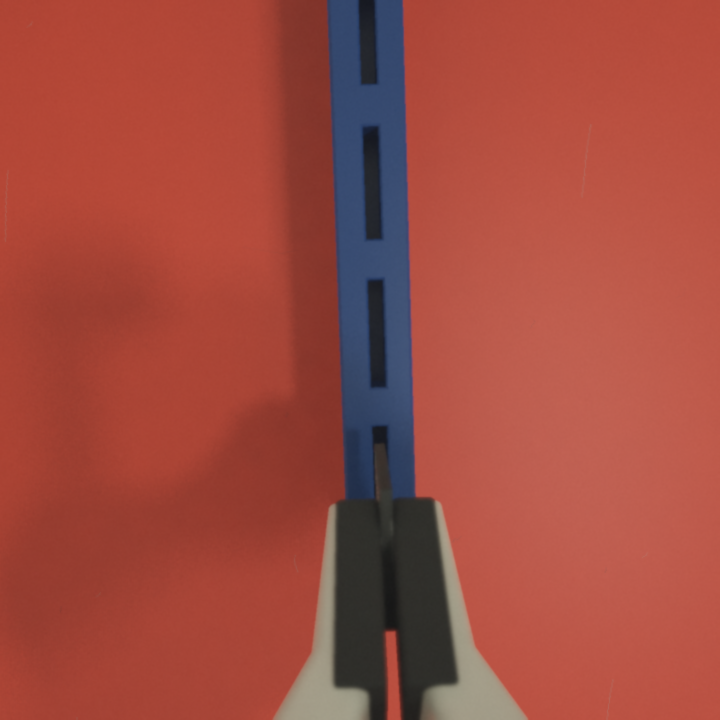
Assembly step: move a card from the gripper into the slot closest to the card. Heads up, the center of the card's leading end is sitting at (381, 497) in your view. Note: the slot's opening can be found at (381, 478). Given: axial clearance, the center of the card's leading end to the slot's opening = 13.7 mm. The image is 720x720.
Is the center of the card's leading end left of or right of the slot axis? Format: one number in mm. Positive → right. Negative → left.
-0.6
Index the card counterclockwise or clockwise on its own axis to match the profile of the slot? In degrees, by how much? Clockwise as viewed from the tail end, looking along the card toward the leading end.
0°
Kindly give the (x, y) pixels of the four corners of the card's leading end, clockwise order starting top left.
(374, 443), (384, 443), (387, 550), (377, 551)
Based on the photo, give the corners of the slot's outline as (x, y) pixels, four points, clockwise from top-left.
(372, 426), (387, 426), (390, 529), (375, 530)
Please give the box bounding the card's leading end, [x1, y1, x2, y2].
[374, 443, 387, 551]
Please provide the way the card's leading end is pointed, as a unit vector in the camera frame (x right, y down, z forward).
[0.00, -0.09, 1.00]
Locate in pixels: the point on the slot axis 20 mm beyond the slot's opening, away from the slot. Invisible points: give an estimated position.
(384, 507)
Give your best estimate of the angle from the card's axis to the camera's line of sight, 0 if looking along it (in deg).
19°
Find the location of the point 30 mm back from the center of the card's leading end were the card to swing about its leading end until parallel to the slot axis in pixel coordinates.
(387, 556)
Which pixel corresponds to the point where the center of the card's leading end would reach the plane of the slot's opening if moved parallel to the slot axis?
(379, 479)
